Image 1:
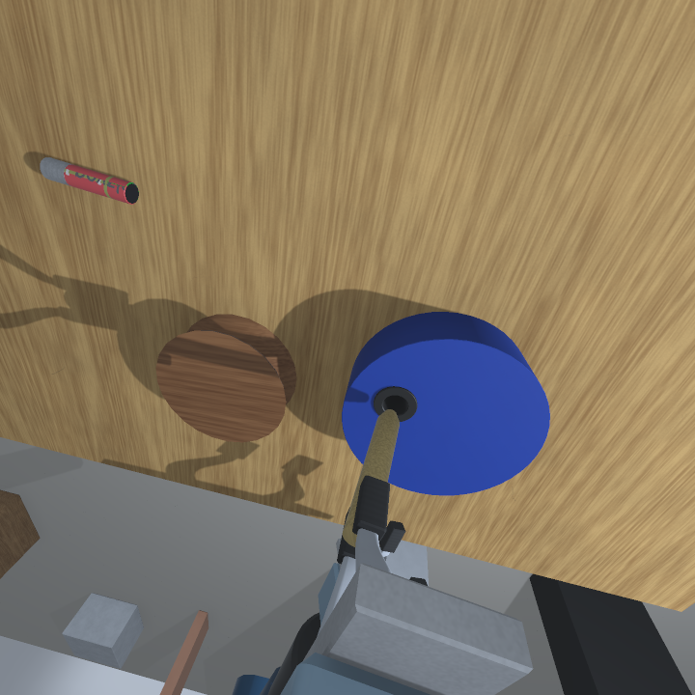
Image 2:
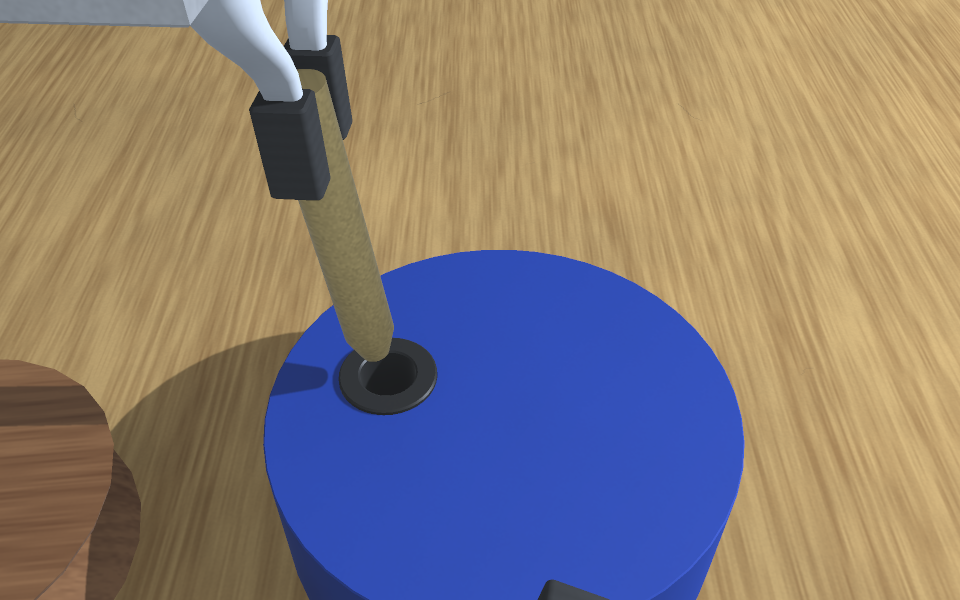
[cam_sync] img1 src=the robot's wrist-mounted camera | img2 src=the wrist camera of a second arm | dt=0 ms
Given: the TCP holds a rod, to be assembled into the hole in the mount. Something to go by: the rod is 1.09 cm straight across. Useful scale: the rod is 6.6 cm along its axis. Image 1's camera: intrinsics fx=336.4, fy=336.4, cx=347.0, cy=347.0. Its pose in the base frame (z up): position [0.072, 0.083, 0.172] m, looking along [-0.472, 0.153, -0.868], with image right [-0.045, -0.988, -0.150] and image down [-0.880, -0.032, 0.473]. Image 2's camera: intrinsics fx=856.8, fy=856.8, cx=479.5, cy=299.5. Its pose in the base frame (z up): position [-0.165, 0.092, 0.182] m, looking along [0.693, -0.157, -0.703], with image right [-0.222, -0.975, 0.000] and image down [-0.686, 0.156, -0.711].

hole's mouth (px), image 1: (395, 405)
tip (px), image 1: (390, 414)
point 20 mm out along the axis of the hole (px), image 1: (393, 432)
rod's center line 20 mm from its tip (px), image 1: (383, 441)
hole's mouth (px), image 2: (387, 372)
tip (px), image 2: (375, 351)
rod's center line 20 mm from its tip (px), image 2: (355, 285)
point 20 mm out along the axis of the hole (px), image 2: (380, 310)
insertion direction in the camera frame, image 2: [0.00, 0.71, 0.70]
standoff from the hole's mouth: 7.5 mm
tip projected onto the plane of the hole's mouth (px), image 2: (378, 373)
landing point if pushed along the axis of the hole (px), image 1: (390, 405)

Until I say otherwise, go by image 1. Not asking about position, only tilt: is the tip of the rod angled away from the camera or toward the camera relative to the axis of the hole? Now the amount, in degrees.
away, 2°

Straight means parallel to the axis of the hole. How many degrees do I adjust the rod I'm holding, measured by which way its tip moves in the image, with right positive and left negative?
-7°

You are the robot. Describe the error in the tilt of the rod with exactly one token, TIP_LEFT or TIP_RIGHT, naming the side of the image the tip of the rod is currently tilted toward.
TIP_RIGHT

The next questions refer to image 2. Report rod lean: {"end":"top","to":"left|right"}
{"end":"top","to":"left"}

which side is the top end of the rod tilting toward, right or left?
left
